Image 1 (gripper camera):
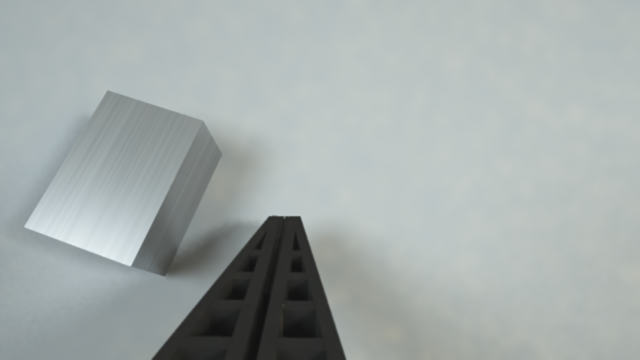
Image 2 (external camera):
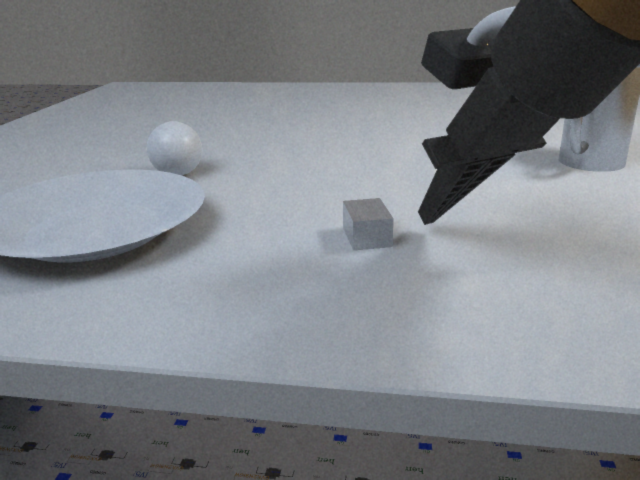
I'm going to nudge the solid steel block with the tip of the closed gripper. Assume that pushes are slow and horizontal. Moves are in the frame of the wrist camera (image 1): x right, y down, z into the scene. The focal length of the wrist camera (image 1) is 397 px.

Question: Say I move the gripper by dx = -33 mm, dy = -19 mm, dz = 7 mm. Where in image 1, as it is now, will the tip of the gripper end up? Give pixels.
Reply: (178, 171)

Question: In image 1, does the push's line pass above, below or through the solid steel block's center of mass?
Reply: Above it

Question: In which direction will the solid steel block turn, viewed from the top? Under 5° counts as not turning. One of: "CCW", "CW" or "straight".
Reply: CCW
